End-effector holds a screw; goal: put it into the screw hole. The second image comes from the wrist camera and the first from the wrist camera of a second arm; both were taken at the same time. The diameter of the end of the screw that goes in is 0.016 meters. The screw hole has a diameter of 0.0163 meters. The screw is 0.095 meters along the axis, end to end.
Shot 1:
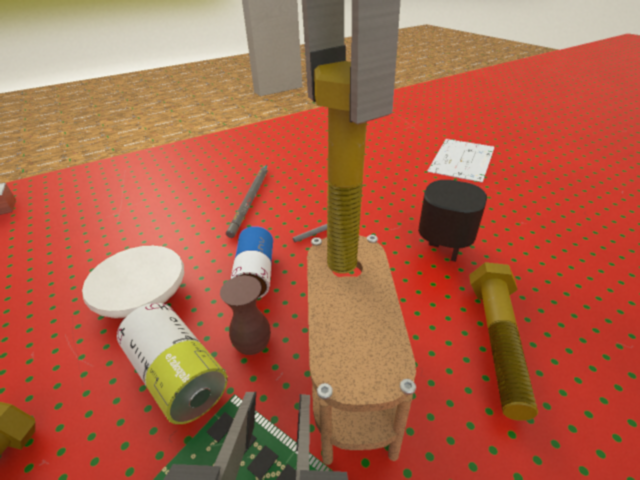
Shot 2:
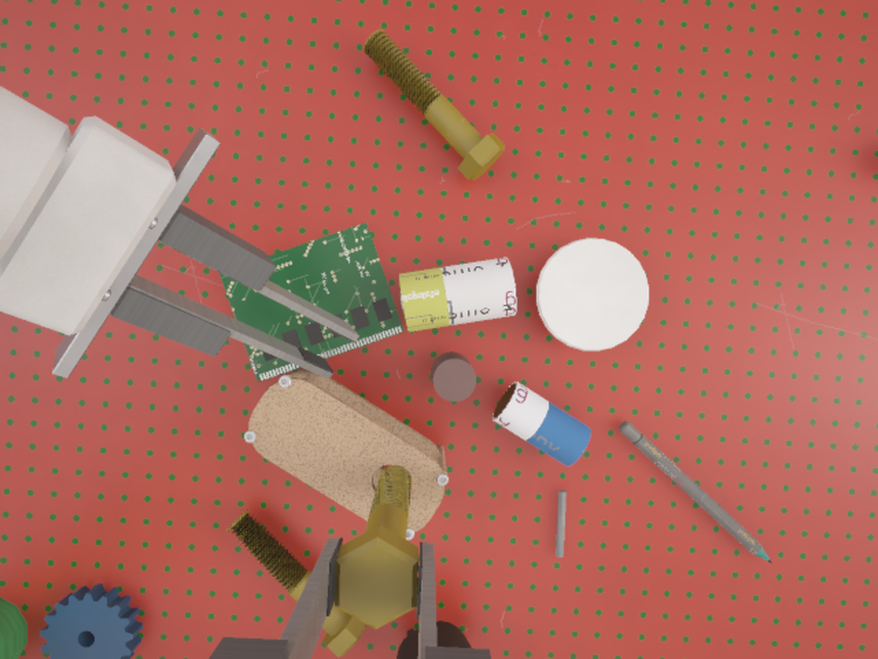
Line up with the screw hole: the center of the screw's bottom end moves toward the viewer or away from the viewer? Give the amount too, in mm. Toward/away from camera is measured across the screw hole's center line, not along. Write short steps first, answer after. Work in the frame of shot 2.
Shot 2: tip at (395,480), screw hole at (388,481)
Shot 1: tip at (342,264), screw hole at (347,267)
Let g be the gap along the axis, d the offset away from shot 2's camera, and s the offset to the right in shot 2
s ≈ 3.3 mm
In shot 2 it looks -1.2 mm out along the axis: 0.31 g + 0.95 d - 0.02 s = -1.2
In shot 1 it looks 1.9 mm out along the axis: 0.73 g + 0.3 d + 0.61 s = 1.9
Solving: g = 0.4 mm, d = -1.3 mm
Answer: 1.3 mm away

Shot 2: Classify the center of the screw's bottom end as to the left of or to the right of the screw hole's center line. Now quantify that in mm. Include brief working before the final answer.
Tip at (395,480), screw hole at (388,481)
Gap along the axis ≈ 0.3 mm
Pushed straight in, it lands at (395,480)
Its miss has a component of 6.8 px to the right
Scale that way ≈ 2.07 px/mm
Offset = 6.8 / 2.07 = 3.3 mm
Answer: 3.3 mm right

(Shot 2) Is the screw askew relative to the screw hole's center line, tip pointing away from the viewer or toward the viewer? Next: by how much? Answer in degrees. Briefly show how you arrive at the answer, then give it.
If it were straight, the screw would be seen about 18° from end-on
It's seen about 19° from end-on
Its back end leans 19 - 18 = 1° away from the viewer, so its tip points toward the viewer
Answer: 1° toward

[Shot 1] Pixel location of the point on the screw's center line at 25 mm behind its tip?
(343,224)

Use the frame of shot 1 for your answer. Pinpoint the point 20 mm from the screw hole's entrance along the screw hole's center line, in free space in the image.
(347,237)

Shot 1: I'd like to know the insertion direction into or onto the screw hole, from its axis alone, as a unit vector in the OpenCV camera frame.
[0.03, 0.78, 0.62]

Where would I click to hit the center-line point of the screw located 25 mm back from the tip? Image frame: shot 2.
(392,499)

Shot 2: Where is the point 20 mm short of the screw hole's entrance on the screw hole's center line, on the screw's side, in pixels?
(385,495)

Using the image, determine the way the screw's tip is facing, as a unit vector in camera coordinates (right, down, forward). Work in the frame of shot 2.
[-0.02, -0.05, 1.00]

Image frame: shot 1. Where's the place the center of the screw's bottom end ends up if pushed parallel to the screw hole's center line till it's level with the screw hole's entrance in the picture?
(342,264)
